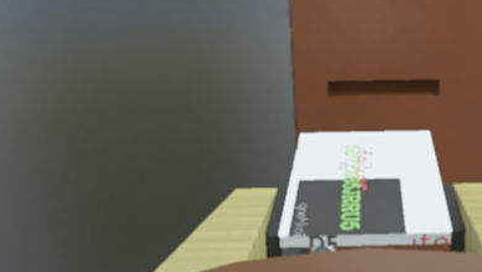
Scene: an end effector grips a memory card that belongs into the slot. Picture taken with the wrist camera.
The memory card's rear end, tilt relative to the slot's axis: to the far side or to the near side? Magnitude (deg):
0 deg
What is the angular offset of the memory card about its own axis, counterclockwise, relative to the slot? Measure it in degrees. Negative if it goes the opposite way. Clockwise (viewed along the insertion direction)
0
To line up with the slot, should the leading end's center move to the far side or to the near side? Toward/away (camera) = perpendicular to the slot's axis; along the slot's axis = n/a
Far side
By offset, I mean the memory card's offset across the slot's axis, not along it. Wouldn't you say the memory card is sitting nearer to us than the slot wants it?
Yes
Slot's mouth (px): (383, 88)
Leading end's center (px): (365, 136)
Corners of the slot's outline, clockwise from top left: (326, 80), (439, 79), (439, 96), (327, 98)
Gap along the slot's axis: 28.5 mm
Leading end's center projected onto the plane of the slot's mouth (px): (364, 81)
